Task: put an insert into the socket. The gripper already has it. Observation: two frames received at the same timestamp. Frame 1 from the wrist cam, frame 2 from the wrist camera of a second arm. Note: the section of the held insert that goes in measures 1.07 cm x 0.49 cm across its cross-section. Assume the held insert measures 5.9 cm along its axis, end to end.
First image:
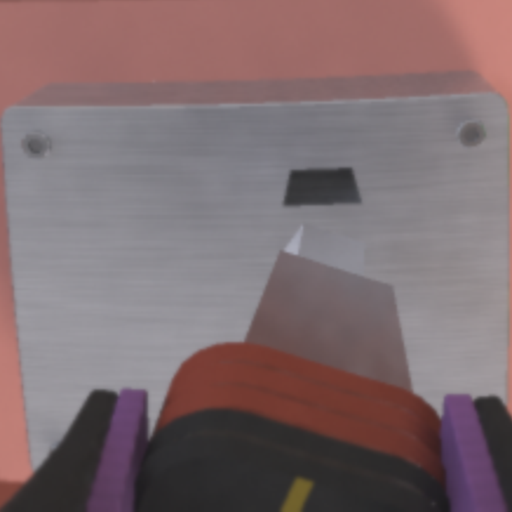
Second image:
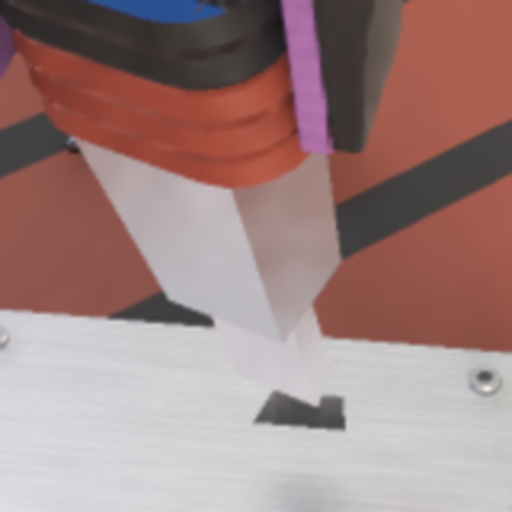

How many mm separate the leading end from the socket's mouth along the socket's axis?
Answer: 12.2 mm
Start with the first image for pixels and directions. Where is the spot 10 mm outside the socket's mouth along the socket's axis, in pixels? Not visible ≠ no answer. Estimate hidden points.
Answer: (322, 206)
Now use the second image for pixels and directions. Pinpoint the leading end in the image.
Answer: (288, 374)
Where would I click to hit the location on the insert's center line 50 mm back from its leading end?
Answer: (166, 27)
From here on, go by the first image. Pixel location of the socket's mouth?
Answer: (321, 187)
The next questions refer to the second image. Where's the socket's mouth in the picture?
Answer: (303, 410)
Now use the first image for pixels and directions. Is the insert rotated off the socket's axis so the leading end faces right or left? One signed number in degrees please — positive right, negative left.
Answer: 4
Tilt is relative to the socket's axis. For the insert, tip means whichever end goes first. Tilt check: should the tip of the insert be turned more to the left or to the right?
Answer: left
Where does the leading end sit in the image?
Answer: (328, 248)
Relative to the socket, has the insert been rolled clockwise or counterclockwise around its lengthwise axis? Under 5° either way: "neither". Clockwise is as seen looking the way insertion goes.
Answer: clockwise
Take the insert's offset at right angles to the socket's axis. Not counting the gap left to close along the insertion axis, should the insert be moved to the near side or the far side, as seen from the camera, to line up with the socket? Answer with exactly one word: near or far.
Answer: near
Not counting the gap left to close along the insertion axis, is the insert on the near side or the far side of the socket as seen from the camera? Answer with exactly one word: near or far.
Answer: far
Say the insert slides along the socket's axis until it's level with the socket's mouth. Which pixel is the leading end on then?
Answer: (327, 222)
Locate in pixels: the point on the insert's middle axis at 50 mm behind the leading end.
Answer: (296, 482)
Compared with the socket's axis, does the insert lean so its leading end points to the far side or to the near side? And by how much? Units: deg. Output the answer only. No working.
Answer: near side, 7°
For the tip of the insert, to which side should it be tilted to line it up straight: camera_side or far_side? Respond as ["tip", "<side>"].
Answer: ["tip", "far_side"]
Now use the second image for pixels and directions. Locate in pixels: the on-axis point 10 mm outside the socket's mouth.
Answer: (294, 353)
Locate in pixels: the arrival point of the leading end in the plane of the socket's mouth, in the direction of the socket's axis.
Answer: (300, 444)
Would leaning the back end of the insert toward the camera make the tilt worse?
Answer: Yes
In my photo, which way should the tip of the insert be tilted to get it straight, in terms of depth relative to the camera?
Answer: Toward the camera
